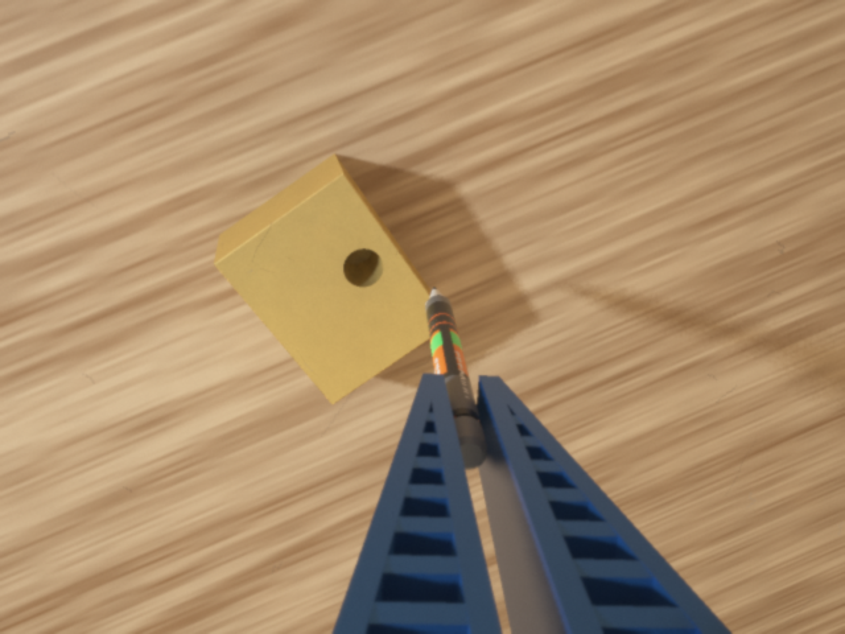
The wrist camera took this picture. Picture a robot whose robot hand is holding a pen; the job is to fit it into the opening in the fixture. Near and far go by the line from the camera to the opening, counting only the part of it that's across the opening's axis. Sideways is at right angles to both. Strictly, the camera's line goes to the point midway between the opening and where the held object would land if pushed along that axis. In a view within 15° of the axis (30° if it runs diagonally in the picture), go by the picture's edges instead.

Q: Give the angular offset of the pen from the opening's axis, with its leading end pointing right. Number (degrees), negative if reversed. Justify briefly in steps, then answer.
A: Leading end at (434, 287)
50 mm back along its center line: (448, 357)
If it were straight, that would be at (477, 358)
The difference has a component of 25.2 px left
At about 4.3 px/mm, that's 25.2 / 4.3 = 5.9 mm
Its back end leans asin(5.9 / 50) = 7° that way, so its leading end points right
Answer: 7
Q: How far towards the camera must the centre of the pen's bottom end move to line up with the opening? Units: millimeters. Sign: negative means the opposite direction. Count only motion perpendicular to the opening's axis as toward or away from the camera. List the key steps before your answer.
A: Leading end at (434, 287), opening at (363, 268)
Gap along the axis ≈ 9.6 mm
Pushed straight in, it lands at (427, 277)
Its miss has a component of 36.8 px away from the camera
Scale that way ≈ 3.13 px/mm
Offset = 36.8 / 3.13 = 11.8 mm
Answer: 11.8
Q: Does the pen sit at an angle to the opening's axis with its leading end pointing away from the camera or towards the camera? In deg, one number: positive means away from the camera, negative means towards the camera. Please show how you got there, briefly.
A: If it were straight, the pen would be seen about 23° from end-on
It's seen about 19° from end-on
Its back end leans 23 - 19 = 4° towards the camera, so its leading end points away from the camera
Answer: 4
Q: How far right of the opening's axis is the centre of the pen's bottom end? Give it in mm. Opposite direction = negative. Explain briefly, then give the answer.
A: Leading end at (434, 287), opening at (363, 268)
Gap along the axis ≈ 9.6 mm
Pushed straight in, it lands at (427, 277)
Its miss has a component of 53.9 px right
Scale that way ≈ 3.33 px/mm
Offset = 53.9 / 3.33 = 16.2 mm
Answer: 16.2
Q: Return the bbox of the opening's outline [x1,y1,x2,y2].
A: [343, 248, 383, 287]
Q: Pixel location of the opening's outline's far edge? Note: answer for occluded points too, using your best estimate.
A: (372, 285)
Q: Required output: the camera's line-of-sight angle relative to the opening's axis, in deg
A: 19°
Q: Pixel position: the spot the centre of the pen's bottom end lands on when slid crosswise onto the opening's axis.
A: (367, 278)
